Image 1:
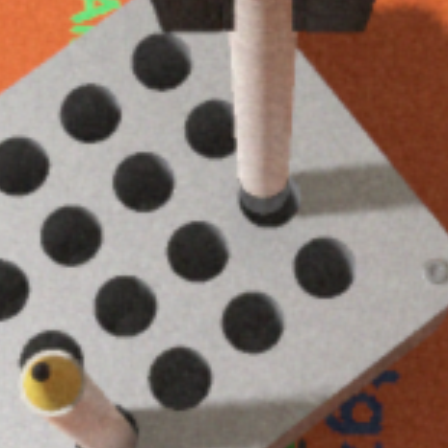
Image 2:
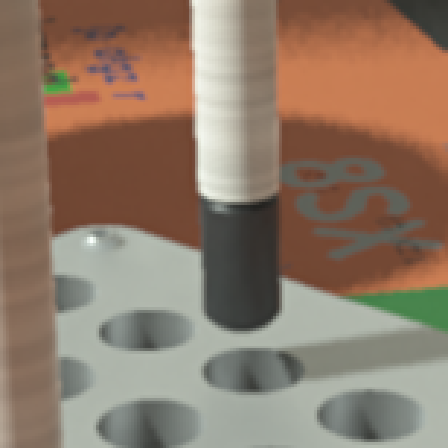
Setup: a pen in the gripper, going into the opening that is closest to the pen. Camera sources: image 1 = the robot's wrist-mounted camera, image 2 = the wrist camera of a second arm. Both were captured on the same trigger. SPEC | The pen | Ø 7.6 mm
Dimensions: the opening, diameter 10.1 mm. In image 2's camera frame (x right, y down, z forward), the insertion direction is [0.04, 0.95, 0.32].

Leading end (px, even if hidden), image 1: (263, 191)
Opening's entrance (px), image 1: (269, 197)
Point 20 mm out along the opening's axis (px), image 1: (270, 171)
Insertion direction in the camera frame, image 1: [-0.02, 0.25, 0.97]
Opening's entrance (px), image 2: (253, 370)
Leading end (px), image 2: (242, 319)
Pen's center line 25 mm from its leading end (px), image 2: (236, 70)
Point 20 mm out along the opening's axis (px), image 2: (249, 177)
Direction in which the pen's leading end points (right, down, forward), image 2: [0.04, 0.95, 0.32]
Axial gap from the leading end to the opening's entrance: 5 mm
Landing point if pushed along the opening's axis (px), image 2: (243, 371)
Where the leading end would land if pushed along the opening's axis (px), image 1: (263, 197)

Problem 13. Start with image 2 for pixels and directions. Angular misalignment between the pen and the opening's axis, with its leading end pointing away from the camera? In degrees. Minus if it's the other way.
0

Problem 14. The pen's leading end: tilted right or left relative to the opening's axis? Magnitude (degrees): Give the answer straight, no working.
0°

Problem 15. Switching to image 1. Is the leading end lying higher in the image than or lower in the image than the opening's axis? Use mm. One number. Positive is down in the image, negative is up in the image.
0
